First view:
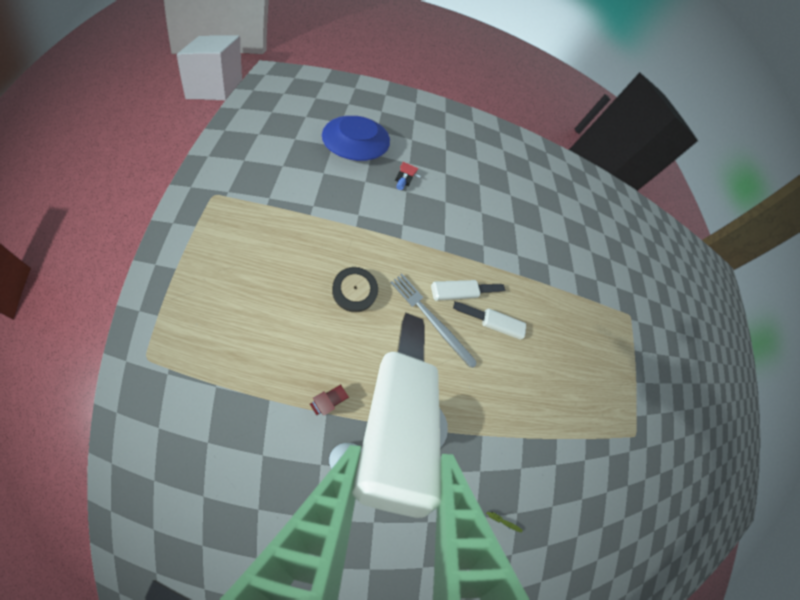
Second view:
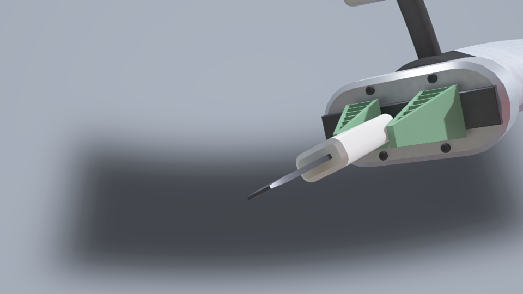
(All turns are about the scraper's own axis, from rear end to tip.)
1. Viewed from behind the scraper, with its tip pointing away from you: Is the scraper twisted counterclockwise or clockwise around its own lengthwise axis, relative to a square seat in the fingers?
clockwise
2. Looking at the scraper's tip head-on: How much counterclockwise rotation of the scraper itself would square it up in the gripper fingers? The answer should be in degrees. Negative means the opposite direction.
-18
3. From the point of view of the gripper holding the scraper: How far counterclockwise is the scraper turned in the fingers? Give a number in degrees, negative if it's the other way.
-18
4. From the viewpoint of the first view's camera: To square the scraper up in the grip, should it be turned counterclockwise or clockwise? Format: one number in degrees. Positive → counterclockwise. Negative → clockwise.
18
